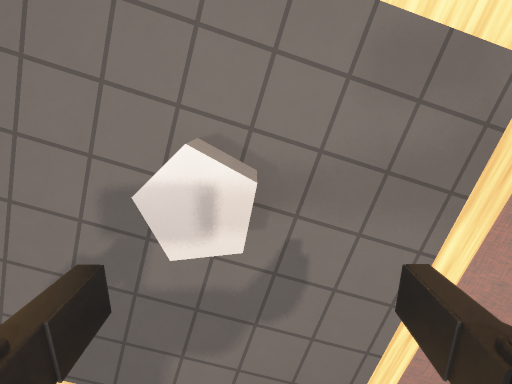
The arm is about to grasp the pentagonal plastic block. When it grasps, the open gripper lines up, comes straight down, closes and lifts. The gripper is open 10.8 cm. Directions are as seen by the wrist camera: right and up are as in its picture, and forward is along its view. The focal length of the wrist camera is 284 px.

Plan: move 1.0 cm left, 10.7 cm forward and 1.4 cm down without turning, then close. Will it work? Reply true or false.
false

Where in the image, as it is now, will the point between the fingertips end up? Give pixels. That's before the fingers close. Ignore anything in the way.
(241, 258)

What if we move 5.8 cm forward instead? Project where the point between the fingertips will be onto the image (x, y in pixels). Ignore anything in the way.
(254, 254)

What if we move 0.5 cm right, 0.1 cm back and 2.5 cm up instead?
(267, 222)
